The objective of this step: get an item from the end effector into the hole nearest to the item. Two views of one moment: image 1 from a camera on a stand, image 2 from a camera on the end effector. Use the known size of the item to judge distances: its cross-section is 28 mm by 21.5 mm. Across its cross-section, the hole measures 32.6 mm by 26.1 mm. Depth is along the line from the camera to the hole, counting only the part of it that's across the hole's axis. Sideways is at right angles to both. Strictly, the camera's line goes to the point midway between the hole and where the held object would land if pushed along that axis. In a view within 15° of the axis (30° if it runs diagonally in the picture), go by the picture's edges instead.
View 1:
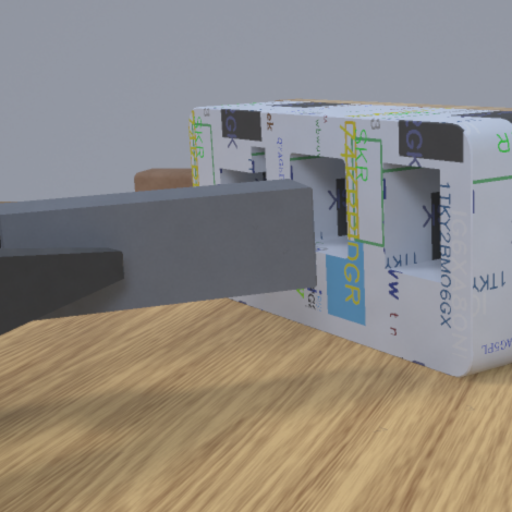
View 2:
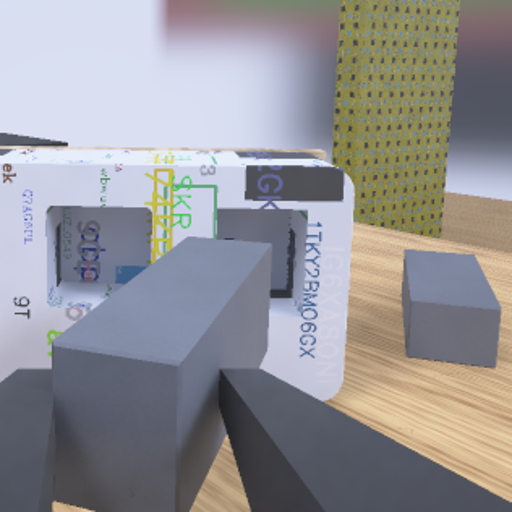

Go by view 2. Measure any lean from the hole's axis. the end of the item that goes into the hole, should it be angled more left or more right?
left
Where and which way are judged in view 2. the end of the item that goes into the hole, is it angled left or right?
right
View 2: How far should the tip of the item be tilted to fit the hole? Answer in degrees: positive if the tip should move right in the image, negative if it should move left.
-16°
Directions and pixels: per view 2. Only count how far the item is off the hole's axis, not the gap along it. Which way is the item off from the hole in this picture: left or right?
left
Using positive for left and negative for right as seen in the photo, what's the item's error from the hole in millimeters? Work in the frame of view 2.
+11.1 mm
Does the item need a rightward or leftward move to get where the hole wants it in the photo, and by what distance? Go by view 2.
Rightward, 11.1 mm
